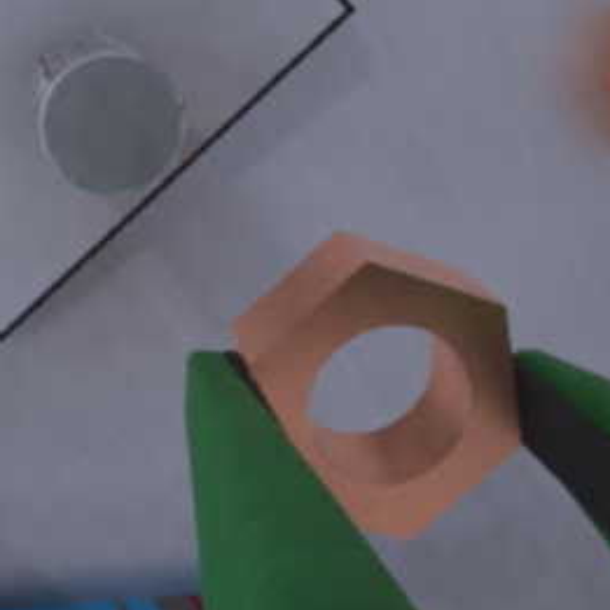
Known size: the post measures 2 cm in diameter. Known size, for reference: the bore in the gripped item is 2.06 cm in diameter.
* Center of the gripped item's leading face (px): [360, 361]
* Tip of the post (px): [112, 124]
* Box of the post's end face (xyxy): [44, 56, 181, 192]
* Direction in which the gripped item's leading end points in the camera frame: [0.07, -0.30, 0.95]
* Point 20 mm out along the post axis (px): [128, 147]
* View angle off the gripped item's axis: 23 deg
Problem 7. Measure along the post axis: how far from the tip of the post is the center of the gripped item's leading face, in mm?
Hard to tell when looking along the axis: about 0 to 12 mm. A look from the side would help.
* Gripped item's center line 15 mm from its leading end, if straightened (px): [394, 402]
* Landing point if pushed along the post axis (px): [341, 340]
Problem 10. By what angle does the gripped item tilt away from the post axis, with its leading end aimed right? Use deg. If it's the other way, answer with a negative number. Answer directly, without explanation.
4
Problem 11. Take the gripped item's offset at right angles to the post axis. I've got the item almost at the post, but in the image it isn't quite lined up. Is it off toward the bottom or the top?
bottom
